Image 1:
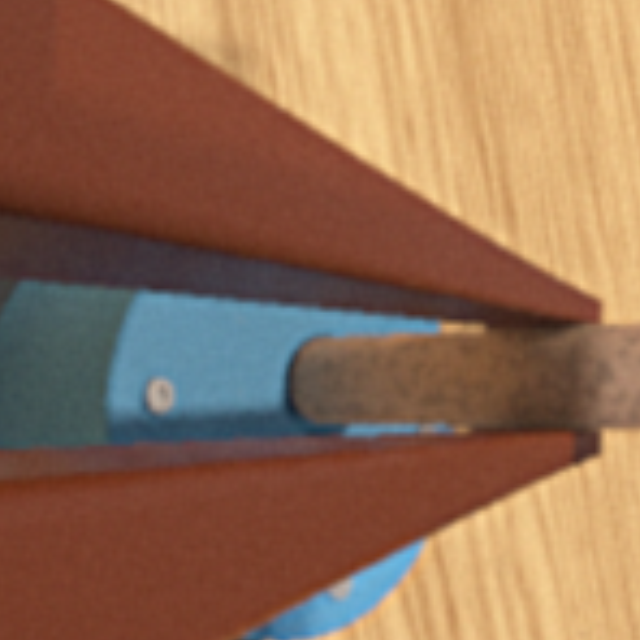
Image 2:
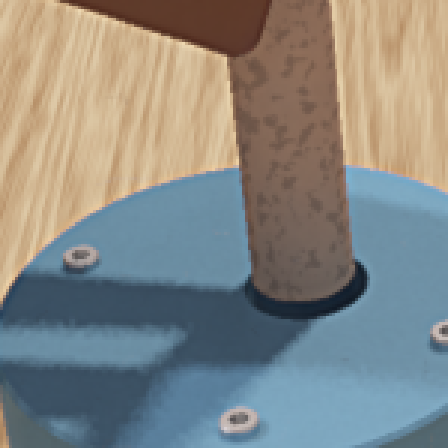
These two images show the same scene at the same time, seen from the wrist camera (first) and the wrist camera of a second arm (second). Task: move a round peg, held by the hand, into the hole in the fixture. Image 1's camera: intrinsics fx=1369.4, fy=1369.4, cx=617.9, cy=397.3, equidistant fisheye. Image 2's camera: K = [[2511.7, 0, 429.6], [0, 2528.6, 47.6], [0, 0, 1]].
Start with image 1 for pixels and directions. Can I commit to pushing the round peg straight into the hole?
Yes. It's lined up and straight, so push it straight in.
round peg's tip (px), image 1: x=324, y=380
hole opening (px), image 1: x=324, y=387
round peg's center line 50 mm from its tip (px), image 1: x=578, y=377
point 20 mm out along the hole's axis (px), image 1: x=413, y=386
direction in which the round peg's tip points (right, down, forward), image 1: [-0.79, 0.00, 0.61]
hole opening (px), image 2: x=306, y=283
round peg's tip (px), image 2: x=303, y=271
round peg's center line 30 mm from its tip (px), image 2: x=282, y=66
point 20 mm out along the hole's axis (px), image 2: x=292, y=148
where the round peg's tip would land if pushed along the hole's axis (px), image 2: x=304, y=278
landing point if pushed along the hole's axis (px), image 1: x=320, y=380
